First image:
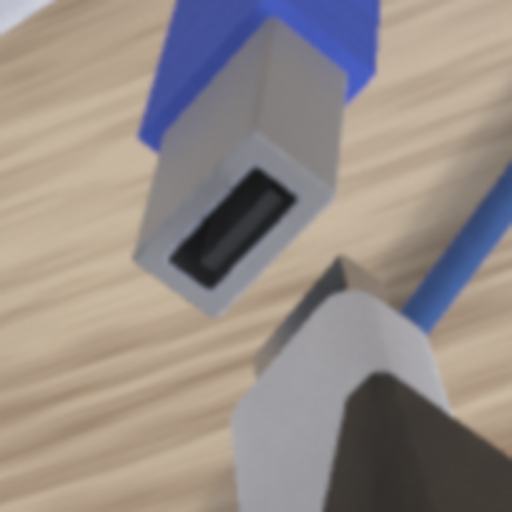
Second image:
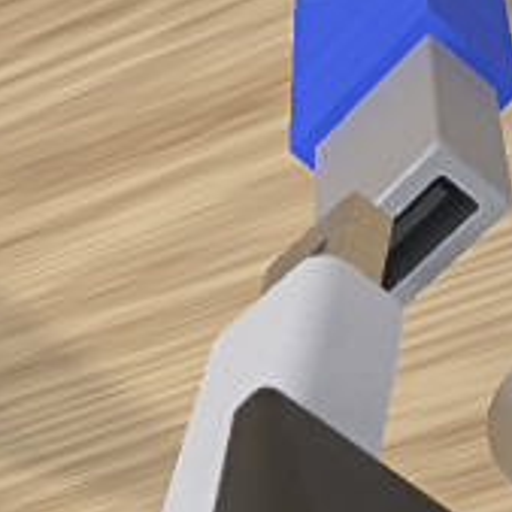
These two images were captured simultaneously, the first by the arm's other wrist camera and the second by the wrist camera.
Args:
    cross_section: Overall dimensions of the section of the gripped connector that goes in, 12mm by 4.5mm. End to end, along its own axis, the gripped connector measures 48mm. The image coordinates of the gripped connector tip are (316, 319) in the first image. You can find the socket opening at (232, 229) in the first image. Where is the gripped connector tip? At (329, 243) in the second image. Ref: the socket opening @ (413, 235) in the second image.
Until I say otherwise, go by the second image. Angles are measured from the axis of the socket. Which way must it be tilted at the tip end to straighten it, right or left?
left
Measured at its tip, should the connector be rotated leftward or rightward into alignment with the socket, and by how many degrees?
Leftward, 9°
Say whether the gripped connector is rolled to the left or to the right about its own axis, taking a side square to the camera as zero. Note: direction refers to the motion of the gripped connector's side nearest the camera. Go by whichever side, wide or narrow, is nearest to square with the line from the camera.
right
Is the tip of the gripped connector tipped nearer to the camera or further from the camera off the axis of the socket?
nearer
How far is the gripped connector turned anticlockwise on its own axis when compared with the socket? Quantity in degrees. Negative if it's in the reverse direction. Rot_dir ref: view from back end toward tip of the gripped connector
1
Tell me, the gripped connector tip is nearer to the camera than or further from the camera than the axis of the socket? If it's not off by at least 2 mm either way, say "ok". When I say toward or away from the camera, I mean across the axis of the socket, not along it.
nearer
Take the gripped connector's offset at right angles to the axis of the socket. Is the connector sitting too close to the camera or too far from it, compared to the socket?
Too close
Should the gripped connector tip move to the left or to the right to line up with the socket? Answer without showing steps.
right
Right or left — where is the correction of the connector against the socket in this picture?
Right
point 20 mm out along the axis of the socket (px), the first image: (209, 358)
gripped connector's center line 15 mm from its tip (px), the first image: (333, 402)
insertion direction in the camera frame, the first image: [0.03, -0.57, 0.82]
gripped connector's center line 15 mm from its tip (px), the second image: (301, 355)
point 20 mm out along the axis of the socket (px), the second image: (422, 356)
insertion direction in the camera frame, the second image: [0.03, -0.57, 0.82]
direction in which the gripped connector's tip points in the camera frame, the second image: [0.17, -0.66, 0.73]
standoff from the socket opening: 8.3 mm
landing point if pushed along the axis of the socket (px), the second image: (329, 197)
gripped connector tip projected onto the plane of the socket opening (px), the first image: (321, 267)
